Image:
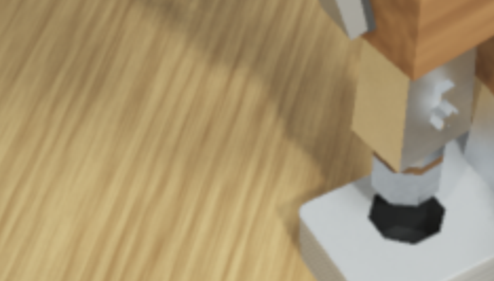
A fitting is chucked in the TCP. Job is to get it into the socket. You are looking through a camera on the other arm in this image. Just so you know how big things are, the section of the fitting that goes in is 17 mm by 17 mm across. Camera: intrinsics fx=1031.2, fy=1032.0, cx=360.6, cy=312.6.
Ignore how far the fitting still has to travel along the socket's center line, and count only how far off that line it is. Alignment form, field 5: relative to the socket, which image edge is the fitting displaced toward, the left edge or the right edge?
Left edge
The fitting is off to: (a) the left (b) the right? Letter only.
a
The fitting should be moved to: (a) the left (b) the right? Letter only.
b
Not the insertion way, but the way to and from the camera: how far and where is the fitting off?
1.4 mm too far from the camera
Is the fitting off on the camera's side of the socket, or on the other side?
the other side
